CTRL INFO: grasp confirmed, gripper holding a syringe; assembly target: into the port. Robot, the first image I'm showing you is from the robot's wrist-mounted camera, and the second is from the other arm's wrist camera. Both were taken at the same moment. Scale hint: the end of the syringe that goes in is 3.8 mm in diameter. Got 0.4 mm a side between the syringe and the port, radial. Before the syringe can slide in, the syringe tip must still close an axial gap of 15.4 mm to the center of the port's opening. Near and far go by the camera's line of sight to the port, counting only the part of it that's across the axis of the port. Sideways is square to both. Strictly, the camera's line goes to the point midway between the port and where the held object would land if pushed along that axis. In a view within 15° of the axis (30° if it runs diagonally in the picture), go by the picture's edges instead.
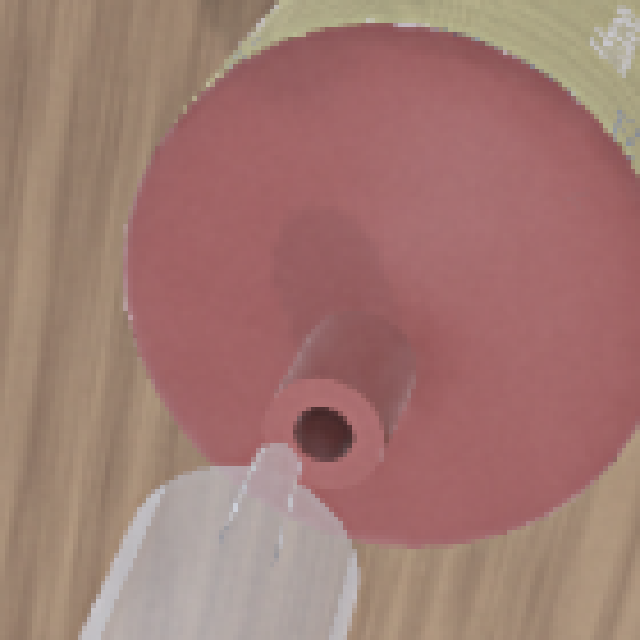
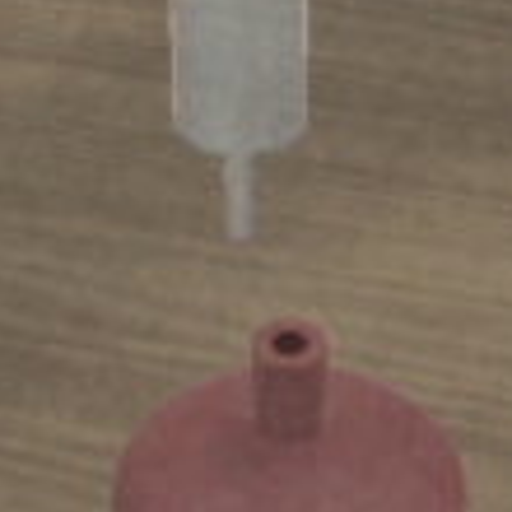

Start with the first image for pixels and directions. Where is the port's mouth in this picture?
(323, 434)

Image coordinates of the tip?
(278, 463)

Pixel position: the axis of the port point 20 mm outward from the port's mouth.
(252, 571)

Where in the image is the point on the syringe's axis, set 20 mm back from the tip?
(223, 621)

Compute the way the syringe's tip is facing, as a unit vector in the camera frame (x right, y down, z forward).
[0.07, -0.45, 0.89]

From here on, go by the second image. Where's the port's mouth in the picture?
(289, 343)

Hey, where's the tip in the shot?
(240, 232)

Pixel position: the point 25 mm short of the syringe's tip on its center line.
(238, 31)

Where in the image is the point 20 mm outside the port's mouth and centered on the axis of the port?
(290, 206)

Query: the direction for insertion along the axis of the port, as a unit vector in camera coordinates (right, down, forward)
[-0.01, 0.77, 0.64]

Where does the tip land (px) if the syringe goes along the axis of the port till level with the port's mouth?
(242, 336)

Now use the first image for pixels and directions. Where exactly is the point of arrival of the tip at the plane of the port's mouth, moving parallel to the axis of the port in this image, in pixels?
(331, 365)

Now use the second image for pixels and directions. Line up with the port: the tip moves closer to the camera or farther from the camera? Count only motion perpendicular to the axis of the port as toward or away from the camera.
Closer

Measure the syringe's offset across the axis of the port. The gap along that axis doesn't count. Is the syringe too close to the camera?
No.

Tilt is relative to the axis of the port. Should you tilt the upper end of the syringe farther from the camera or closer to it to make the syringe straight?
closer

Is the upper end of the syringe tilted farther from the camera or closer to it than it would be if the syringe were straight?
farther
